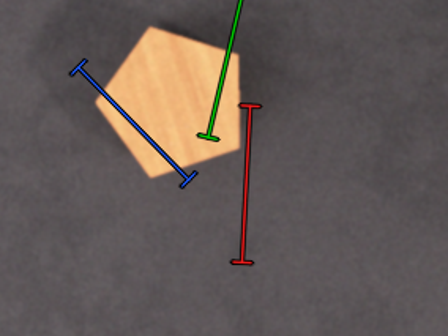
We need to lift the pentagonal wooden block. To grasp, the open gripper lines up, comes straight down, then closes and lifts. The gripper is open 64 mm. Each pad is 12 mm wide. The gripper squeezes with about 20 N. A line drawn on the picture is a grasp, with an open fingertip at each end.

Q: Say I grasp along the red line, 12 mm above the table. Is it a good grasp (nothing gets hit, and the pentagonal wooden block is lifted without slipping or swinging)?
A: No.
